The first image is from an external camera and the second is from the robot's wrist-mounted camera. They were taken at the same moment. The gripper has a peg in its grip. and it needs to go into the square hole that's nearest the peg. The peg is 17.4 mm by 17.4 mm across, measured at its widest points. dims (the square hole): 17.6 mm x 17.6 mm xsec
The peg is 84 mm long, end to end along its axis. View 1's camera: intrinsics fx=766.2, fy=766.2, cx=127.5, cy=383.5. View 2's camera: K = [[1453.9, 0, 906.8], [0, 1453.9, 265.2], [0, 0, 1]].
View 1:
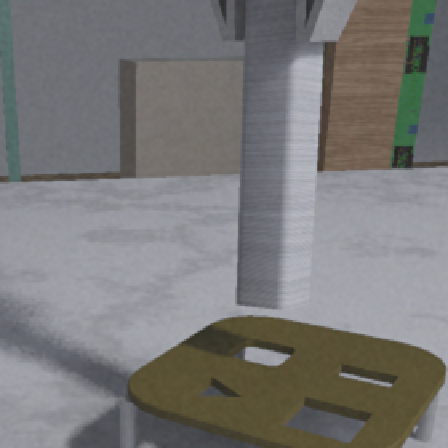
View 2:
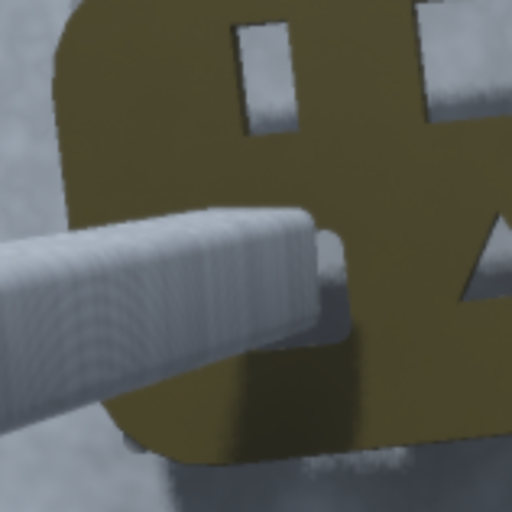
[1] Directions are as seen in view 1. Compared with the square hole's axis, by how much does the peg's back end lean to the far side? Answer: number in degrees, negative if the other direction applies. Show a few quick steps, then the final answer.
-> If it were straight, the peg would be seen about 71° from end-on
It's seen about 81° from end-on
Its back end leans 81 - 71 = 10° to the far side, so its tip points to the near side
Final answer: 10
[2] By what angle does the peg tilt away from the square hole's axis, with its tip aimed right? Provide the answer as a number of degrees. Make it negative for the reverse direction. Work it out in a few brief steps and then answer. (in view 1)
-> Tip at [272, 303]
50 mm back along its center line: [280, 127]
If it were straight, that would be at [286, 128]
The difference has a component of 6.0 px left
At about 3.67 px/mm, that's 6.0 / 3.67 = 1.6 mm
Its back end leans asin(1.6 / 50) = 2° that way, so its tip points right
Final answer: 2
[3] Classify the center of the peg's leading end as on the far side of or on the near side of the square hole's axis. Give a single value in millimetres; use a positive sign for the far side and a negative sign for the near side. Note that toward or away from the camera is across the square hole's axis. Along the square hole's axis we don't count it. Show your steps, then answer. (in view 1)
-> View 1: tip at [272, 303], square hole at [261, 351]
View 2: tip at [259, 269], square hole at [289, 291]
Let g be the gap along the axis, d the offset away from view 1's camera, and s the offset to the right in view 1
s ≈ 2.1 mm
In view 1 it looks 14.6 mm out along the axis: 0.93 g + 0.38 d = 14.6
In view 2 it looks 3.6 mm out along the axis: 0.37 g + 0.86 d + 0.35 s = 3.6
Solving: g = 17.4 mm, d = -4.2 mm
Final answer: -4.2
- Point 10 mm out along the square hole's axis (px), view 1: [264, 321]
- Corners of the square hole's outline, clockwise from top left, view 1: [224, 355], [248, 337], [299, 348], [276, 367]
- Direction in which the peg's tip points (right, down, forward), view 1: [0.01, 0.96, 0.27]
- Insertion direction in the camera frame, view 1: [0.00, 0.91, 0.42]
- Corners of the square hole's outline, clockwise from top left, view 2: [225, 240], [340, 228], [353, 341], [239, 354]
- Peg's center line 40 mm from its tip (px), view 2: [71, 316]
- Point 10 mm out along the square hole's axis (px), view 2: [262, 294]
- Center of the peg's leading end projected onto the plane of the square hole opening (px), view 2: [307, 266]
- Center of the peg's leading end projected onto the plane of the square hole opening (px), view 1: [268, 357]
